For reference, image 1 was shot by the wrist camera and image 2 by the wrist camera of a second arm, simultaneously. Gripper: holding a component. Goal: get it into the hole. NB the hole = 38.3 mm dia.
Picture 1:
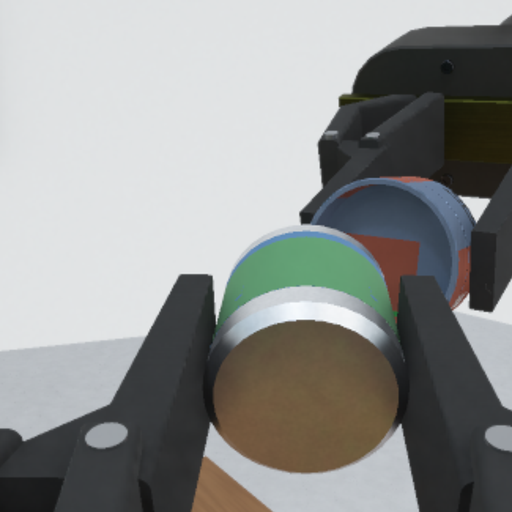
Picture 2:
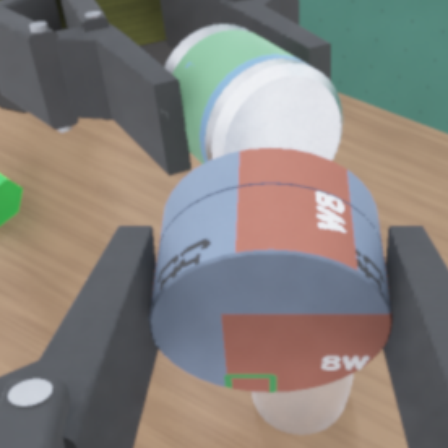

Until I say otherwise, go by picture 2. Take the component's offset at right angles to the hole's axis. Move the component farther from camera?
No

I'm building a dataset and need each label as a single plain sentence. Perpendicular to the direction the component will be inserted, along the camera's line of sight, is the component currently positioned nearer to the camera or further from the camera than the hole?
It is positioned further from the camera.

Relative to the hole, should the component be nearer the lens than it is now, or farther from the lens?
Nearer

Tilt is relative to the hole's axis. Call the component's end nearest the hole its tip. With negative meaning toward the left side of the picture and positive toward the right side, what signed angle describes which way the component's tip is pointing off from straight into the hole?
+27.6°

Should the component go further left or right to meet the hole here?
left

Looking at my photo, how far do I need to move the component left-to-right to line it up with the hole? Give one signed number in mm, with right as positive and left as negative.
-3.0 mm

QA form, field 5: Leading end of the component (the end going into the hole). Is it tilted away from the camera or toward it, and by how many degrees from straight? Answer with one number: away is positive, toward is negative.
-14.6°

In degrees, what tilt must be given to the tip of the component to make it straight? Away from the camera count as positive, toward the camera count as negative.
+14.6°

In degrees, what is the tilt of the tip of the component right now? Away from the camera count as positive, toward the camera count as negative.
-14.6°
